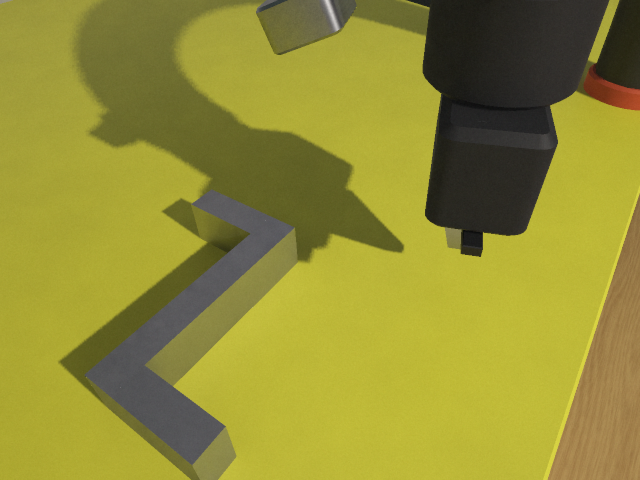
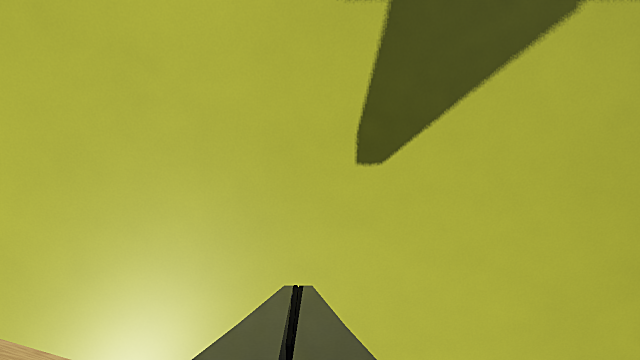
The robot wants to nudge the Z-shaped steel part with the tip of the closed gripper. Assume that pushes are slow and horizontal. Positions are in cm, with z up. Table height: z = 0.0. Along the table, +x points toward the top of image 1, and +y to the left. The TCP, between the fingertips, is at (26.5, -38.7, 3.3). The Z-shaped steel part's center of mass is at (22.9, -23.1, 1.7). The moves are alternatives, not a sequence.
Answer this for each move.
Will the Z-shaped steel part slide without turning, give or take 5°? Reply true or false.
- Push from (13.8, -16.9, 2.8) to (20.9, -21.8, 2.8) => true
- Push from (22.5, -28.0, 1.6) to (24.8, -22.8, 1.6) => false
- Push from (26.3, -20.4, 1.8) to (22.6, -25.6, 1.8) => false
